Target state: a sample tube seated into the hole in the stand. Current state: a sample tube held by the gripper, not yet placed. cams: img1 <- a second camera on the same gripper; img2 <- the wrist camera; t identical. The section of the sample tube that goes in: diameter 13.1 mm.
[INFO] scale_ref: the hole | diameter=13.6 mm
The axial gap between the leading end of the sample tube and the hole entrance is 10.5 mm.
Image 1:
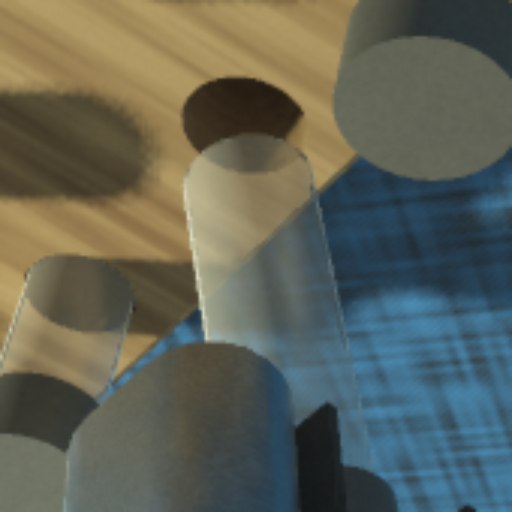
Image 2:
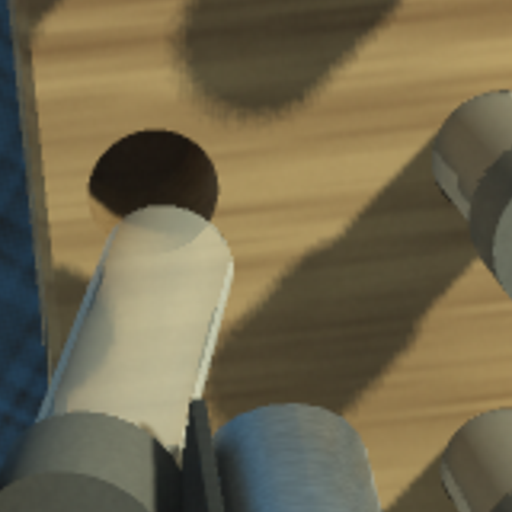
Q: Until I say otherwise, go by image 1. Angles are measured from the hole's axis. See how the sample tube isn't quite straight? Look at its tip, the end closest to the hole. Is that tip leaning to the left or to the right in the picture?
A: Left

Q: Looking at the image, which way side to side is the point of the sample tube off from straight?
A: Left

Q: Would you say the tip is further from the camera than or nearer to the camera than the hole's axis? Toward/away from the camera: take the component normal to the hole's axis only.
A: nearer

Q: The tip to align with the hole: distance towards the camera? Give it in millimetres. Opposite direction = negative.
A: -3

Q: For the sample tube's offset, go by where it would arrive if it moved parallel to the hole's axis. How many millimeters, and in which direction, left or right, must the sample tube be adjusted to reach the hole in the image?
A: 1 mm, left
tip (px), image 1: (246, 175)
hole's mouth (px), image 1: (244, 126)
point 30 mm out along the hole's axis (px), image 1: (192, 337)
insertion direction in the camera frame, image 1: [0.18, -0.75, 0.64]
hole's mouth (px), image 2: (153, 192)
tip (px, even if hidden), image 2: (168, 260)
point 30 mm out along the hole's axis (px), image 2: (189, 295)
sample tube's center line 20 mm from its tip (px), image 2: (135, 362)
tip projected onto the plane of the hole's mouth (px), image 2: (157, 226)
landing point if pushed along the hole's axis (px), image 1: (263, 105)

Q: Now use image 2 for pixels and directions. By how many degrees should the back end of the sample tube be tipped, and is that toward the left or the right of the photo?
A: 17°, toward the right.

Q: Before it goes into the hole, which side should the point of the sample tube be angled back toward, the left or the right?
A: It should be angled back toward the left.
